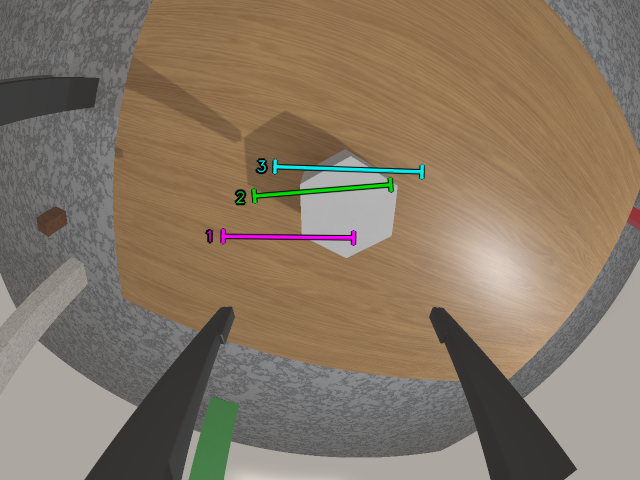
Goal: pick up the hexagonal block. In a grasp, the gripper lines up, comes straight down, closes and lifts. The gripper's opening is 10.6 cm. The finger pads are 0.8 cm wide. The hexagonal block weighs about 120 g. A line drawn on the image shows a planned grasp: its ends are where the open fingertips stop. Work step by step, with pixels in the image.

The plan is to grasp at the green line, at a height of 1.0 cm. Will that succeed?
Open fingertips: [254, 196] and [390, 184]
Way in: clear.
The fingers overlap it by 2.7 cm from their tips.
Width at the pads: 6.3 cm
Once gripped, the pads press on it head-on.
Weight: about 120 g
Center of mass: [346, 202], 0.9 cm horizontally from the middle of where it's gripped
The pads can hold that.
Answer: Yes
